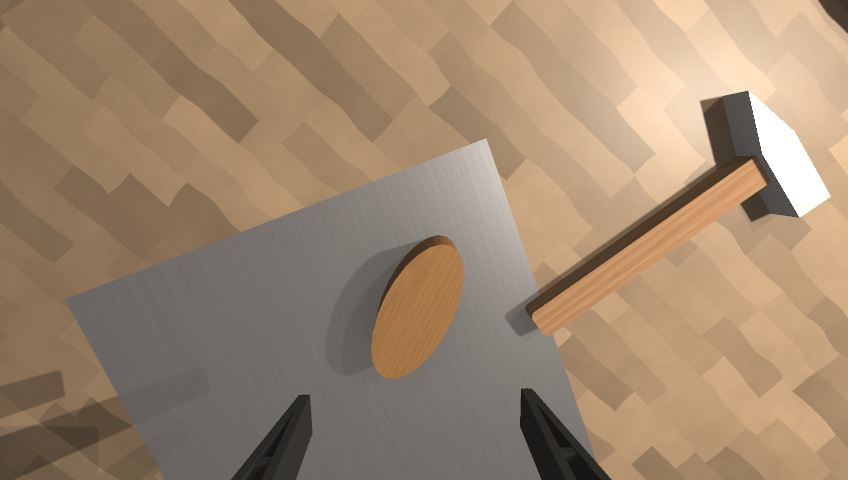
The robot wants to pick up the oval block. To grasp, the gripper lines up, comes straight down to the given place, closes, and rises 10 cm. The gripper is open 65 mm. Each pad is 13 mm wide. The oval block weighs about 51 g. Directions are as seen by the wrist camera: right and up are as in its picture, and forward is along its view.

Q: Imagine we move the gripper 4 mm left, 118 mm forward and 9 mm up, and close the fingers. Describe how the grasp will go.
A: It's held firmly, and lifts cleanly.

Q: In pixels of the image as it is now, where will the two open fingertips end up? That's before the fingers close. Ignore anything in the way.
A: [356, 316] and [468, 314]

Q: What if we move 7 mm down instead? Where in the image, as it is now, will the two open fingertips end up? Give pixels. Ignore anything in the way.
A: [311, 437] and [520, 430]

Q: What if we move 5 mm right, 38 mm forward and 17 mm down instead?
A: [349, 417] and [512, 412]
